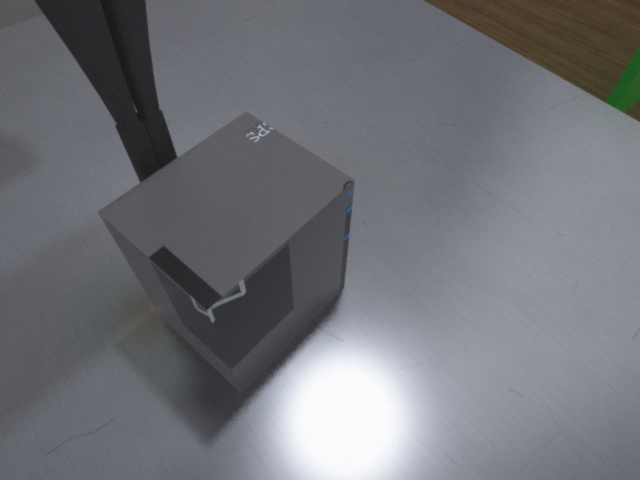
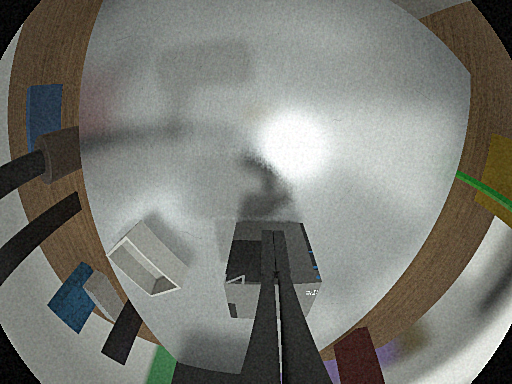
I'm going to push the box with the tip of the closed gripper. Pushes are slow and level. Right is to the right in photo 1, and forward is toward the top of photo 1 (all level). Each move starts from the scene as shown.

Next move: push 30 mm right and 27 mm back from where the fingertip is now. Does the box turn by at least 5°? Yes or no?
No

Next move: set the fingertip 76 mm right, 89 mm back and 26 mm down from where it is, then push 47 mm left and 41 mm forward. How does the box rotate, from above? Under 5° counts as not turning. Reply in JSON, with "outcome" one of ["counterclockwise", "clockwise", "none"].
{"outcome": "clockwise"}

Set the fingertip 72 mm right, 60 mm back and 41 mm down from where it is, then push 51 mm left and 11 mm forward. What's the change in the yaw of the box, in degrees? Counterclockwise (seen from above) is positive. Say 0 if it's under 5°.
-26
